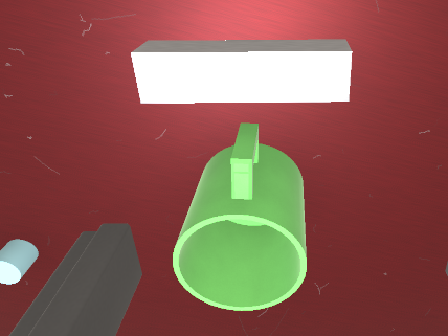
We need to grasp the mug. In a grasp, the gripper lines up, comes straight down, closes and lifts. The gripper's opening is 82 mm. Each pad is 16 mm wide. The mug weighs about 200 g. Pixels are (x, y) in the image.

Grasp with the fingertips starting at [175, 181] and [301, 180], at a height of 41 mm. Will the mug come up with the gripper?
Yes.
